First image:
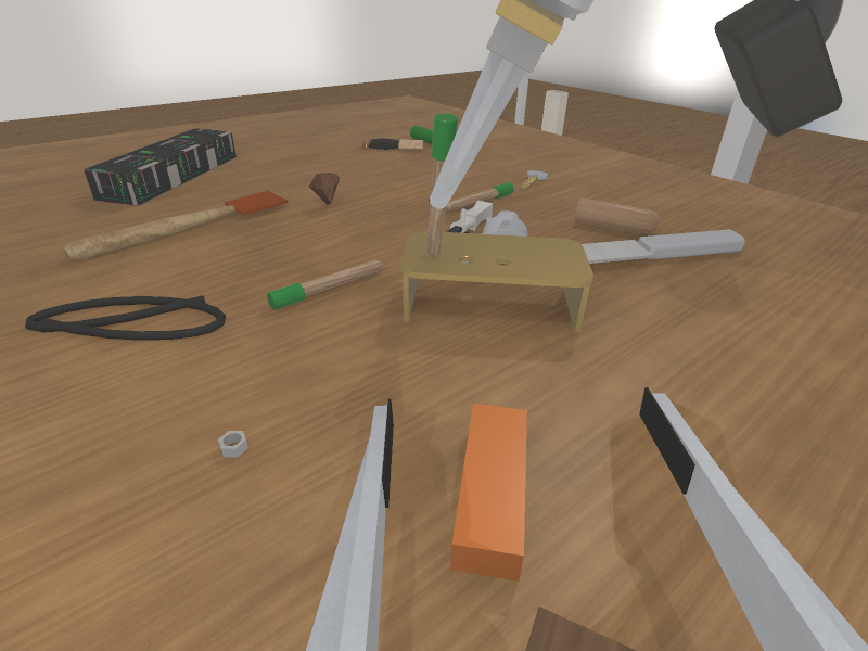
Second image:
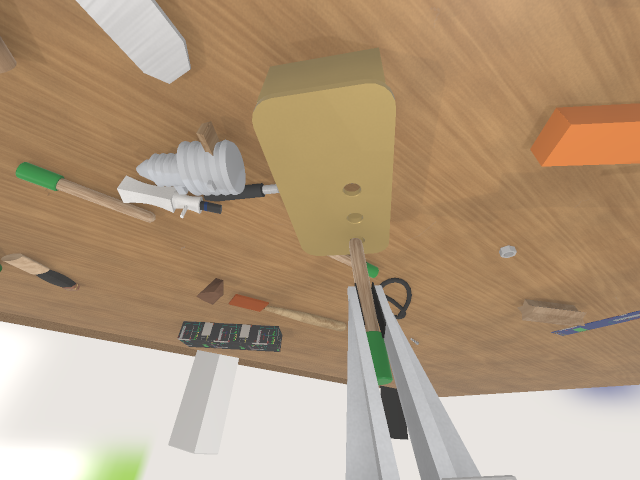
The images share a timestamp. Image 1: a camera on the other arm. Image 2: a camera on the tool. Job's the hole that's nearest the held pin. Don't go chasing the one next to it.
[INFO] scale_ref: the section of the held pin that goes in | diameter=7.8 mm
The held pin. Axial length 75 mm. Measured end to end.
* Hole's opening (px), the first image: (428, 257)
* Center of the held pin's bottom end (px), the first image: (433, 255)
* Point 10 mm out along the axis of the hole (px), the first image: (429, 240)
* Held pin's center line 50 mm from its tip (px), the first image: (441, 169)
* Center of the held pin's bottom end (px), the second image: (354, 239)
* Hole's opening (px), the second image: (357, 240)
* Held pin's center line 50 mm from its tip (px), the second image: (368, 321)
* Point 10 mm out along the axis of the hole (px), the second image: (357, 255)
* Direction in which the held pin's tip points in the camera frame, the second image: [-0.04, -0.75, 0.66]
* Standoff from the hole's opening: 1 mm
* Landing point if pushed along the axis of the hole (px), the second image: (354, 238)
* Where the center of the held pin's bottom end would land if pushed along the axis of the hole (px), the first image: (433, 256)
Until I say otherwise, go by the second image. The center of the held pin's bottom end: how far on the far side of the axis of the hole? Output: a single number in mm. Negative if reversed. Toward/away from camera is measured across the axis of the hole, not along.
-2
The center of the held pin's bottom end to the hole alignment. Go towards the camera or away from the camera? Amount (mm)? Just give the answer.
Away, 2 mm
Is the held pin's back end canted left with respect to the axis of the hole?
No
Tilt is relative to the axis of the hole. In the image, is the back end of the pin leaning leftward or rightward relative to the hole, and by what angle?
Rightward, 6.3°
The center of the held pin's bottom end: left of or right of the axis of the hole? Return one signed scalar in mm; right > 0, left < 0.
-2
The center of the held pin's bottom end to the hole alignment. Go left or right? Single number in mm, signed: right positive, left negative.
+2
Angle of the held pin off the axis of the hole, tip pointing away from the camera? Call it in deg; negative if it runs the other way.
+4.3
